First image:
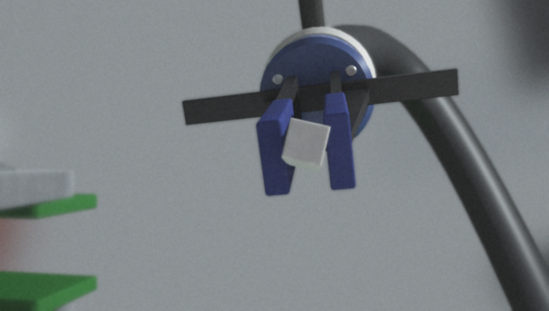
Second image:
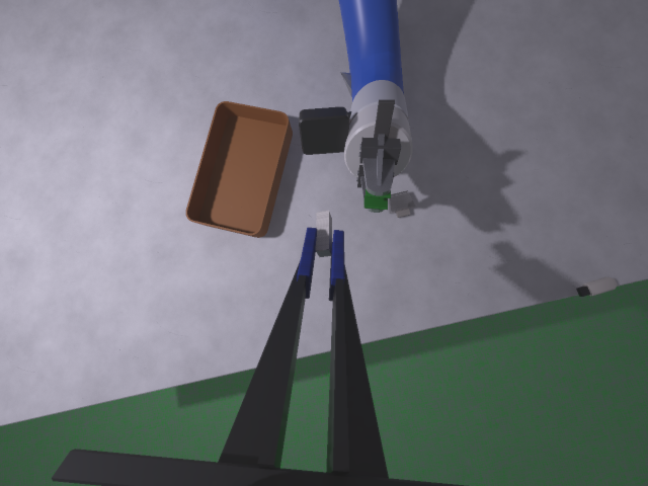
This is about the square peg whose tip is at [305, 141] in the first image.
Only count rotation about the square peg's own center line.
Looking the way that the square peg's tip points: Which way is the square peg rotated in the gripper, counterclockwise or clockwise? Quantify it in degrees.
18.6° counterclockwise
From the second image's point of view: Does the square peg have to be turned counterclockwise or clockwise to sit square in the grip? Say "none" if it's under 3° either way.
clockwise
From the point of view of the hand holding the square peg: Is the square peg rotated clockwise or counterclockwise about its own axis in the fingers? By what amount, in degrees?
18.6° counterclockwise
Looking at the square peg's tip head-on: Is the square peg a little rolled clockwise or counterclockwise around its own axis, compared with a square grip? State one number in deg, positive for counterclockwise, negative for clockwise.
-18.6
